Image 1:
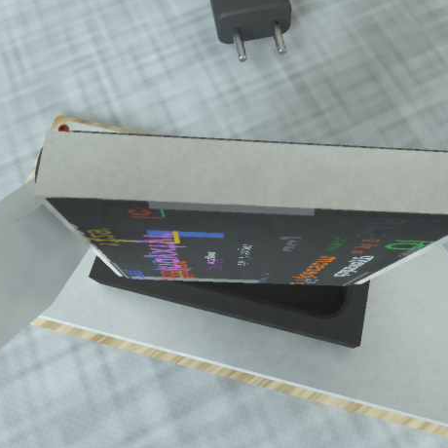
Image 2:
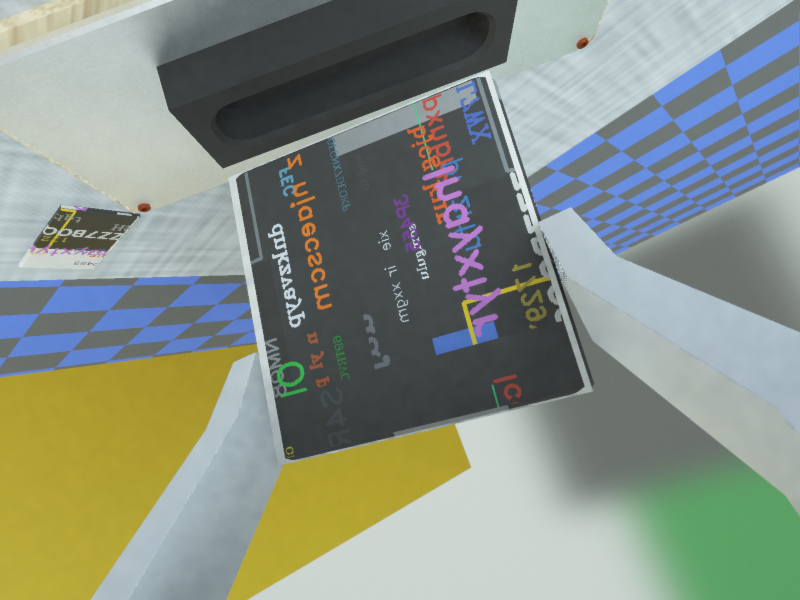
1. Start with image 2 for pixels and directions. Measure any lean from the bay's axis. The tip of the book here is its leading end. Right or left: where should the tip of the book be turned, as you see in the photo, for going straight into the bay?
left

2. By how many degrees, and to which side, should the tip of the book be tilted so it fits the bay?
6° to the left

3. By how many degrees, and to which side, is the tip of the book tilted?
6° to the right

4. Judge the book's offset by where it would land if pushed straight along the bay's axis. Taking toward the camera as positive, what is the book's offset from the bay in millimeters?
2 mm

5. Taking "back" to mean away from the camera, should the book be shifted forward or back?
back

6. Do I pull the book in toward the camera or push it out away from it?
Push it out away from the camera, 2 mm.

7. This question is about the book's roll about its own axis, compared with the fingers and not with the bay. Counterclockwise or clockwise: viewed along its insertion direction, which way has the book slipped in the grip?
It has slipped clockwise in the grip.

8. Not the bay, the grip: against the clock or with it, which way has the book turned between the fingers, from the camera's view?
with

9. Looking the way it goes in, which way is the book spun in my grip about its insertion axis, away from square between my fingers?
Clockwise

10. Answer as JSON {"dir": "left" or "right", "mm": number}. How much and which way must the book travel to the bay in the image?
{"dir": "right", "mm": 5}

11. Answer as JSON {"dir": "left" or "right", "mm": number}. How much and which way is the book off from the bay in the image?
{"dir": "left", "mm": 5}

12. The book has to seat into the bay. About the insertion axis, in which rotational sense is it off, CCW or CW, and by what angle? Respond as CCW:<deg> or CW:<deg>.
CCW:13

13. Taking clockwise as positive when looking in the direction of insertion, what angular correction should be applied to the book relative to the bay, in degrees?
13°

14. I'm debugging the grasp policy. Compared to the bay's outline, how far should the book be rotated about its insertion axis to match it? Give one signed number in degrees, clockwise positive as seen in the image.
13°
